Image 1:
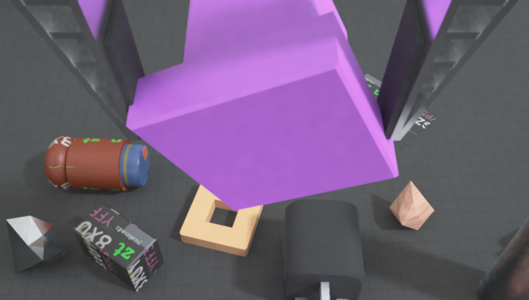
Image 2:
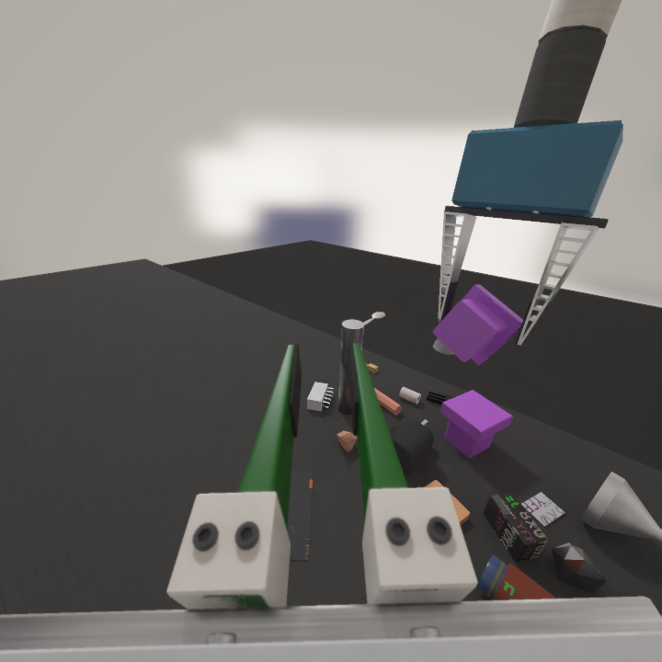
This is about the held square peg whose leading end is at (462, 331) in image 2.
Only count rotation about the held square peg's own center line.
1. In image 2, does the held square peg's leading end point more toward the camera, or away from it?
Toward

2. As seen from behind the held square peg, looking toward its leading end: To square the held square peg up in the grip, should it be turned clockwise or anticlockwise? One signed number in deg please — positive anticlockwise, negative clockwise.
-26
